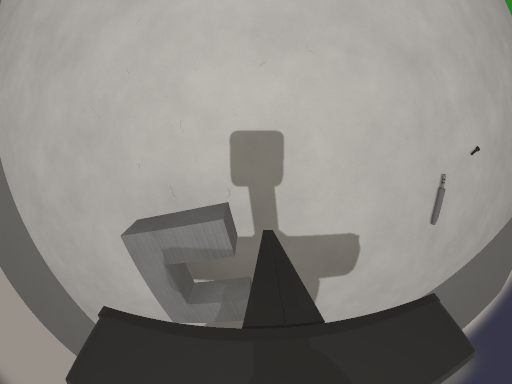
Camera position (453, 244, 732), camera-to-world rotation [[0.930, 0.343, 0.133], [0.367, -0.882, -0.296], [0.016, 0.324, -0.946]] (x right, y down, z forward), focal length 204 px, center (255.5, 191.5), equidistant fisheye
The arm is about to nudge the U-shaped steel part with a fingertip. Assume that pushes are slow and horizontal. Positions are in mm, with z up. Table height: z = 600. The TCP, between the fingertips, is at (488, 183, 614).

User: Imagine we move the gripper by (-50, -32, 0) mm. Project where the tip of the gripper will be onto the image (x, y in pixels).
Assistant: (185, 246)

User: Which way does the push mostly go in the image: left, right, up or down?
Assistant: left

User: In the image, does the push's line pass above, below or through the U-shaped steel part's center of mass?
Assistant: Above it

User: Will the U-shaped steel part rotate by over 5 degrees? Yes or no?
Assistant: Yes
